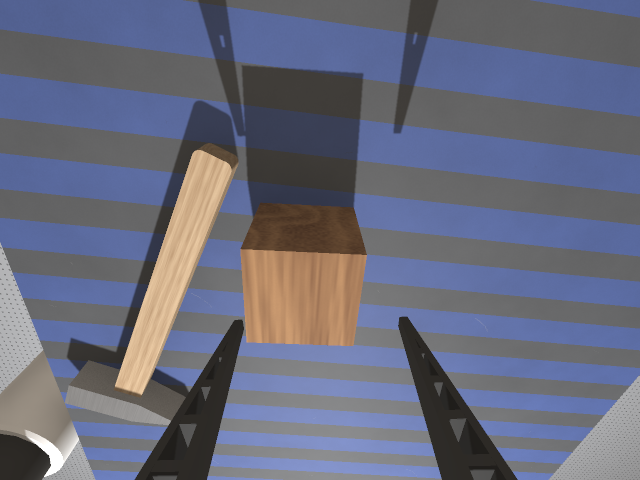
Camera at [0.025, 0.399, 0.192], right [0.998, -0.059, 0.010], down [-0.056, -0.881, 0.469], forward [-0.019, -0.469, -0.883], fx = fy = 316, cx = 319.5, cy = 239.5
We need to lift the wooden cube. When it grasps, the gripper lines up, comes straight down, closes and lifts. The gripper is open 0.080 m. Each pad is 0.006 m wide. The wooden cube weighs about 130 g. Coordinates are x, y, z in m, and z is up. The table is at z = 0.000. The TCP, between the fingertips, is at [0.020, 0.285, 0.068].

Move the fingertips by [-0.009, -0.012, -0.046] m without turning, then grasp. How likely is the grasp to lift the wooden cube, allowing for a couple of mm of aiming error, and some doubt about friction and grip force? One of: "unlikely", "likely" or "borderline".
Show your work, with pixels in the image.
Open fingertips: [247, 289] and [368, 286]
Their height above the table: 0.022 m
Way in: clear.
The fingers overlap it by 0.039 m from their tips.
Width at the pads: 0.060 m
Once gripped, the pads press on it head-on.
Weight: about 130 g
Center of mass: [304, 270], 0.020 m horizontally from the middle of where it's gripped
The pads can hold that.
Answer: likely

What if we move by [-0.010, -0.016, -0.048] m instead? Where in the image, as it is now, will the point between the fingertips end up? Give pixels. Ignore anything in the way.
[306, 291]

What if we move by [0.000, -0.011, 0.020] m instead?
[322, 369]

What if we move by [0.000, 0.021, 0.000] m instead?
[318, 290]

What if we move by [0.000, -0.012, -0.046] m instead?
[321, 287]
